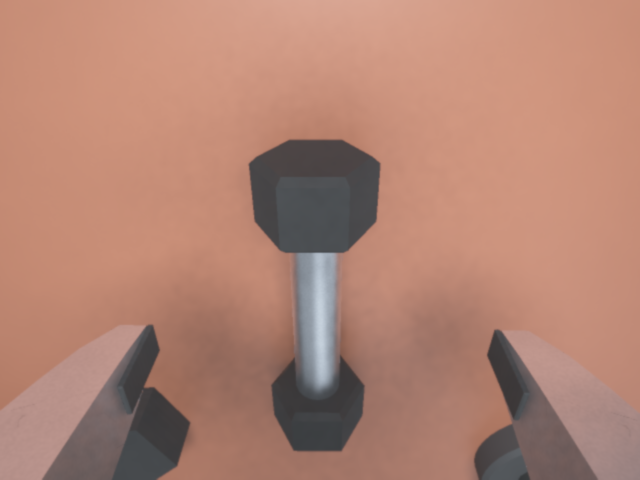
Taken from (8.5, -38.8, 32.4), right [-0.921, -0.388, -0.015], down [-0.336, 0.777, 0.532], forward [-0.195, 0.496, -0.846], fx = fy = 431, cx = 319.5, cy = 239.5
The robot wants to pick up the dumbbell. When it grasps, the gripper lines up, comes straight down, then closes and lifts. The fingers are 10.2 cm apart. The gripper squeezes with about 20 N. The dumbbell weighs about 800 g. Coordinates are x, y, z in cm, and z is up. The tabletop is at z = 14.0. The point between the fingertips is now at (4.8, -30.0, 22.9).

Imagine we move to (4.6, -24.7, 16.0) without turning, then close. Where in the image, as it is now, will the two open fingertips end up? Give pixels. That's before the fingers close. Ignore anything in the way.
(186, 309) and (389, 312)

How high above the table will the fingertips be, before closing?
2.0 cm

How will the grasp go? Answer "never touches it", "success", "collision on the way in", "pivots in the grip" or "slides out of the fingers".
success

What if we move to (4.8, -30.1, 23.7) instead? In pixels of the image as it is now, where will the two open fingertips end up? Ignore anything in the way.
(148, 354) and (503, 359)

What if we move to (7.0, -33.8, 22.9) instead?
(101, 212) and (505, 217)

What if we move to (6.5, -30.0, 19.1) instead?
(145, 249) and (417, 253)

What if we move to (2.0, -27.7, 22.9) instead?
(224, 403) and (521, 408)
